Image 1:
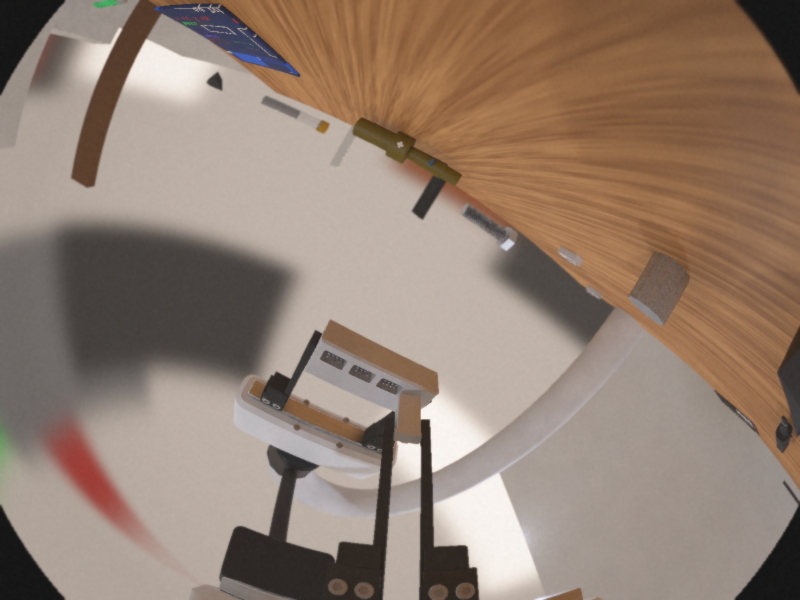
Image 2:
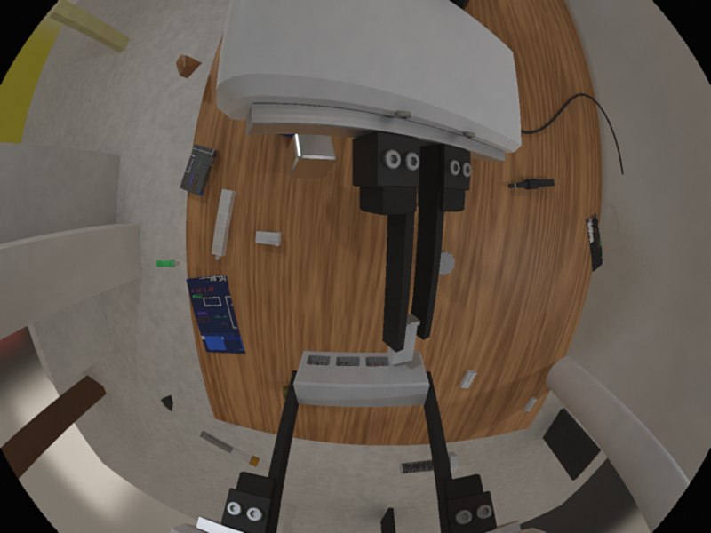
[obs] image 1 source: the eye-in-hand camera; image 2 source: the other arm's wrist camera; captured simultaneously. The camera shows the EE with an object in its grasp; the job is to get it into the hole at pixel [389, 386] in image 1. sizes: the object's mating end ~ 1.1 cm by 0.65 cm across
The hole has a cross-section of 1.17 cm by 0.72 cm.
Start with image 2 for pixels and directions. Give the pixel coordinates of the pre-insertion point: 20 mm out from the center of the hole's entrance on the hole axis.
(379, 329)

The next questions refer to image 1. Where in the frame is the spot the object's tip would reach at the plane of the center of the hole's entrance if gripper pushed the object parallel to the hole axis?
(408, 396)

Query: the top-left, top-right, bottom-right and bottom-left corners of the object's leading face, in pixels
(399, 392), (421, 397), (417, 405), (395, 400)

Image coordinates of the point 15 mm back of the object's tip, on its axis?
(407, 423)

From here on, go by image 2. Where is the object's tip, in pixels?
(400, 358)

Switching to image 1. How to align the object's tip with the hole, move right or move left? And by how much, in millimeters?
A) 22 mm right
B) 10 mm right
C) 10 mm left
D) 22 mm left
C

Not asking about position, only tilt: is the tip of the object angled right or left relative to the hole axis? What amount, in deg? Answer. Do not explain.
left, 0.4 degrees

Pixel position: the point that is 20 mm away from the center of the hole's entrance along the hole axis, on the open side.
(385, 420)

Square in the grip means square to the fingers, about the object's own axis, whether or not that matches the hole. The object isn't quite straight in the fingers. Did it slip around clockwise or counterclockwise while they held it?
It slipped around clockwise, 15.9 degrees.

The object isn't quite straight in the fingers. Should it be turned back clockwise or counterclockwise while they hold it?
It should be turned back counterclockwise, 15.9 degrees.

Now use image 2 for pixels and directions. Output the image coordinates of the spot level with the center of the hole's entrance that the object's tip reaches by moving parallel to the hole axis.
(399, 361)

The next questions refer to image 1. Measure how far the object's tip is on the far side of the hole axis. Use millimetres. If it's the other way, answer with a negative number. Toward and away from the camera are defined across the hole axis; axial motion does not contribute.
+6

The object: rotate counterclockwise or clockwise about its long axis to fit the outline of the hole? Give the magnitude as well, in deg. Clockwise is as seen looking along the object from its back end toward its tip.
clockwise, 15.7 degrees

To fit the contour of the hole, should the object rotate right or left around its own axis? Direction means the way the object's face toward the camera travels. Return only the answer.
right

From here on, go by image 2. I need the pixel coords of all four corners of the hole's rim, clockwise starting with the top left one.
(365, 356), (388, 356), (389, 366), (365, 366)

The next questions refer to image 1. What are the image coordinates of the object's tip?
(408, 399)

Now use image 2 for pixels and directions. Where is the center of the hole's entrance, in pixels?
(377, 361)

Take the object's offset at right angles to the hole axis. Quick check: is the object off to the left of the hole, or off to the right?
It's off to the right.
